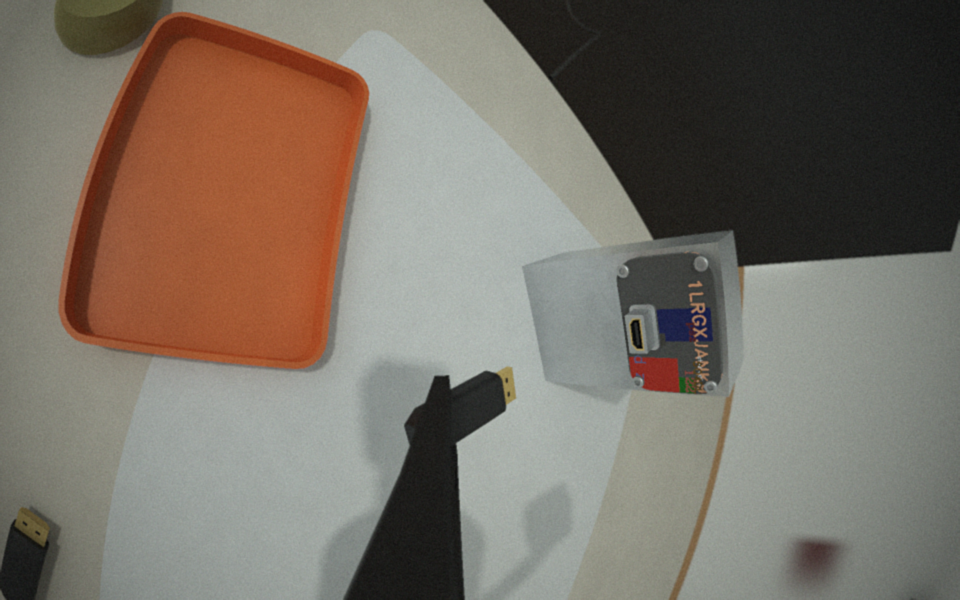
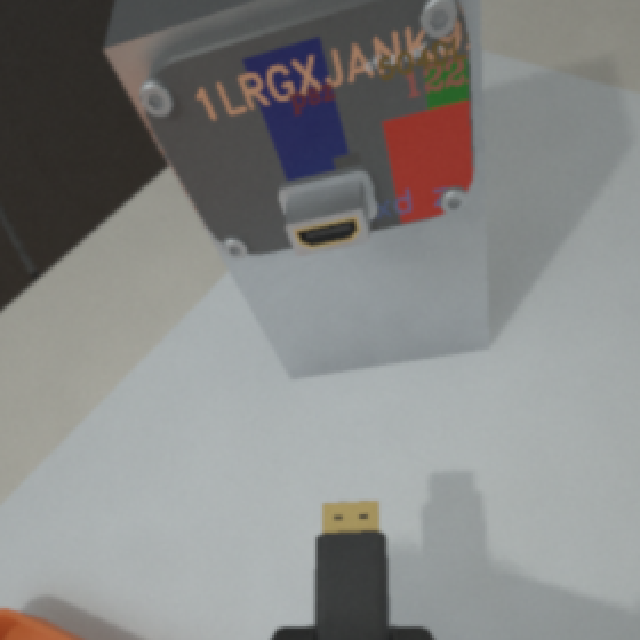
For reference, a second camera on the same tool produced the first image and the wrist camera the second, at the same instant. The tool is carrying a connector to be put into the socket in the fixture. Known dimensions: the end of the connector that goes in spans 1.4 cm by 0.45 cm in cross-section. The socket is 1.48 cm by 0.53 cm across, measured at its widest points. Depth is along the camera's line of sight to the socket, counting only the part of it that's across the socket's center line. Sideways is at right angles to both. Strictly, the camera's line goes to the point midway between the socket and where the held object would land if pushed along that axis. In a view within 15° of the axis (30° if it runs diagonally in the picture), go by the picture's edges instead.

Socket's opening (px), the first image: (636, 334)
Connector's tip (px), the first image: (510, 381)
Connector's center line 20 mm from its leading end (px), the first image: (475, 403)
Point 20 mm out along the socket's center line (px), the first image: (618, 349)
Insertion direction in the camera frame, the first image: [0.70, -0.27, 0.66]
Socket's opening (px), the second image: (328, 234)
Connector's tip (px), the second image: (351, 504)
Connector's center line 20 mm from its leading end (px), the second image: (352, 581)
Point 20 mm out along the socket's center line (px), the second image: (327, 297)
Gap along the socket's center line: 61.2 mm
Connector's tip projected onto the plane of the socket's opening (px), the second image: (350, 311)
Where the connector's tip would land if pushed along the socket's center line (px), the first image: (587, 332)

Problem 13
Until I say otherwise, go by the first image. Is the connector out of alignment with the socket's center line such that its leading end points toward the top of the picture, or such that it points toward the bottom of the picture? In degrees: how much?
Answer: 0.0°

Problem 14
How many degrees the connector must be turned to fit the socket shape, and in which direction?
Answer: 6.1° counterclockwise

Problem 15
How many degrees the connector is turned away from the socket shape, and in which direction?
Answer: 6.1° clockwise

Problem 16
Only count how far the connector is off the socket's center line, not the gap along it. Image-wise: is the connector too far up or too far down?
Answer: Too far up

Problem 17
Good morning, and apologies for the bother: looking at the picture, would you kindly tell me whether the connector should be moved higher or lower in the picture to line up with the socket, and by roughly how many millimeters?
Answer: Lower, by 15.3 mm

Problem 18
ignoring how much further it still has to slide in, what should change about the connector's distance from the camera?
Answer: make it closer

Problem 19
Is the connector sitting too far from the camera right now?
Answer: Yes

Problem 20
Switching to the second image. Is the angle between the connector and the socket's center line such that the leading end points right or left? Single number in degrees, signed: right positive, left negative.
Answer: 0.0

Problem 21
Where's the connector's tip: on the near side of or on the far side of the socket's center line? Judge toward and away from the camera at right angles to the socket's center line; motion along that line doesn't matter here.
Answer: Far side

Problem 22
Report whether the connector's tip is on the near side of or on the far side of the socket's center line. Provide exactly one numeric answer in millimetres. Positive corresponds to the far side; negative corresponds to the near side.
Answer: 26.8
